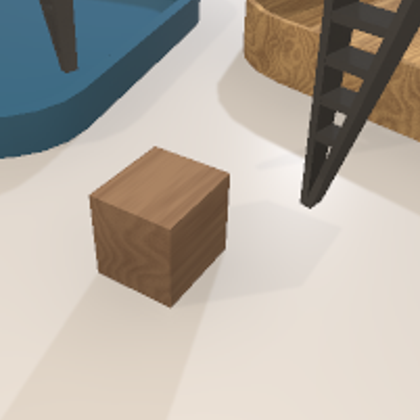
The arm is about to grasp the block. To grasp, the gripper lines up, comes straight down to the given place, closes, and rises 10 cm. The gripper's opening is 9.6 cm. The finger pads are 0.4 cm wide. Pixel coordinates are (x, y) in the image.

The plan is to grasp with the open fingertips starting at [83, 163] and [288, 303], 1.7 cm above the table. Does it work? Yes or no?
Yes
